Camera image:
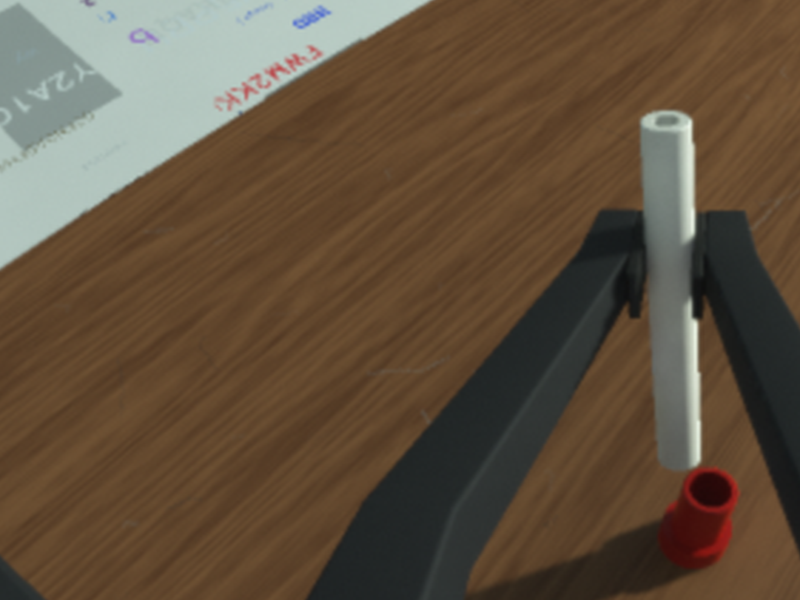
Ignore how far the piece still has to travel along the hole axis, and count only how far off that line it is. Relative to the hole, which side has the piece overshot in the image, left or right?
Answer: Left

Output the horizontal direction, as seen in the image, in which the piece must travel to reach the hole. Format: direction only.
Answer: right

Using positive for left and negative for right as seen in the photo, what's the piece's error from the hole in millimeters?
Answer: +8.6 mm

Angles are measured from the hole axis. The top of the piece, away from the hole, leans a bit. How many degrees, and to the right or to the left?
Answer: 14.0° to the left

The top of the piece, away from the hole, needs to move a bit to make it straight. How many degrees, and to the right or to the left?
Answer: 14.0° to the right

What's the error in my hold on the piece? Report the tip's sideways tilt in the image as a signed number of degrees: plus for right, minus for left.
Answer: 14.0°

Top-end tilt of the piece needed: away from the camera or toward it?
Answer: The top end needs tilting 11.3° toward the camera.
